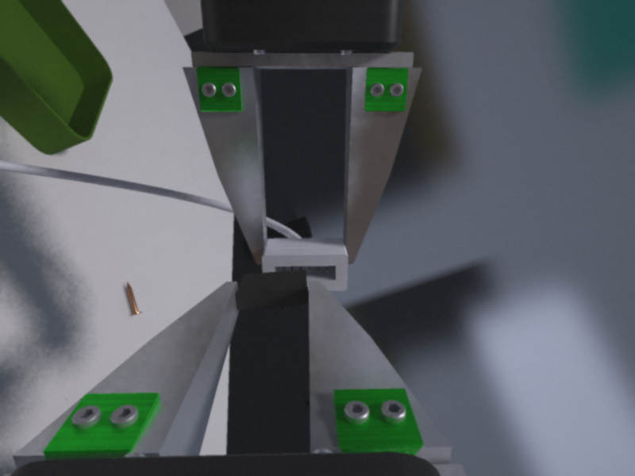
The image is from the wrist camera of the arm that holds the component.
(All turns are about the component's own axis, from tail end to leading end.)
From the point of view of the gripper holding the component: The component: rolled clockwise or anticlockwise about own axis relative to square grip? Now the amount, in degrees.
4° anticlockwise
